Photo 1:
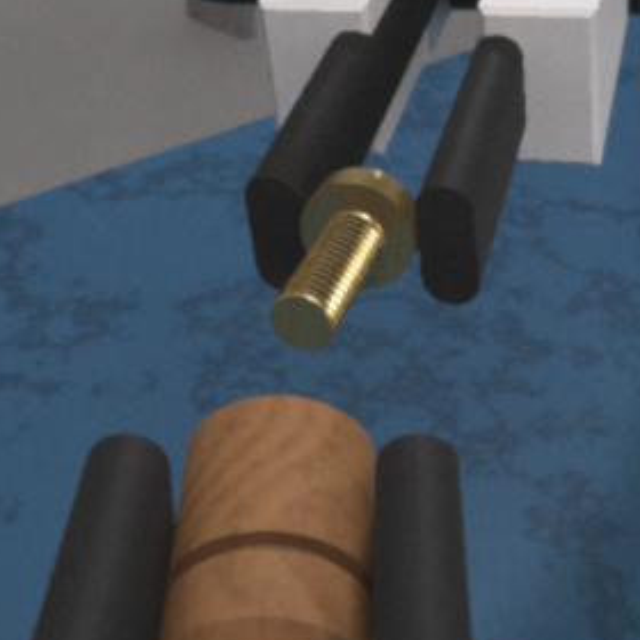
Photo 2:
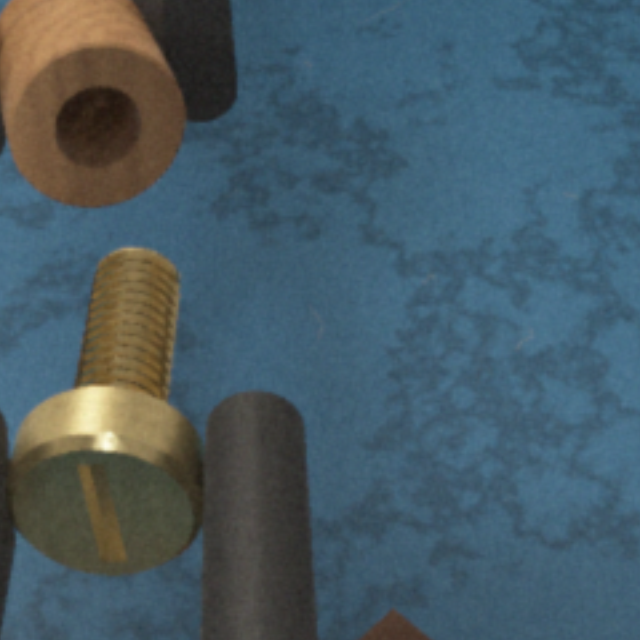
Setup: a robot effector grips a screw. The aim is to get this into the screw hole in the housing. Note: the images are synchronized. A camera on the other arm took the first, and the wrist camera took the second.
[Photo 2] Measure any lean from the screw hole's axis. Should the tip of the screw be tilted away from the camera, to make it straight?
Yes
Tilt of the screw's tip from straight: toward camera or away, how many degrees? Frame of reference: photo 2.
Toward, 8°
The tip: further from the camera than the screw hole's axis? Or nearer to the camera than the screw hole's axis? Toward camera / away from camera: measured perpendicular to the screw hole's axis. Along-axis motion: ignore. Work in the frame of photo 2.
Further
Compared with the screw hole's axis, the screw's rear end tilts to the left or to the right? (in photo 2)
Left
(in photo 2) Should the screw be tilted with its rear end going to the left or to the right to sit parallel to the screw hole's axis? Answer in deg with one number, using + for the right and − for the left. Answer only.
19
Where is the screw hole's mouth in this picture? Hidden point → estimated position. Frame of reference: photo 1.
(281, 457)
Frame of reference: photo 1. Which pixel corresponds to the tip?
(300, 323)
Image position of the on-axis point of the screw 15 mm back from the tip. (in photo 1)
(343, 257)
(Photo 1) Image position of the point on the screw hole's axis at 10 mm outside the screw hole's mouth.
(287, 379)
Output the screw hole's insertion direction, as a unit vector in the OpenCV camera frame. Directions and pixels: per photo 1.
[0.00, 0.55, -0.83]
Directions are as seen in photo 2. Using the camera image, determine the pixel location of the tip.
(137, 279)
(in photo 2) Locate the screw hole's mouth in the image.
(98, 127)
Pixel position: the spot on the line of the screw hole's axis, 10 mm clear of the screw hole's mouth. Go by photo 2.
(113, 168)
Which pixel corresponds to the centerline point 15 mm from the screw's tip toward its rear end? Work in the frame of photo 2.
(118, 406)
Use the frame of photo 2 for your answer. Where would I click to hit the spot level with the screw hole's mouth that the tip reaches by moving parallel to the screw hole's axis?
(100, 171)
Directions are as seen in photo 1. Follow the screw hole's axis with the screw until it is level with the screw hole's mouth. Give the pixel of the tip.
(288, 489)
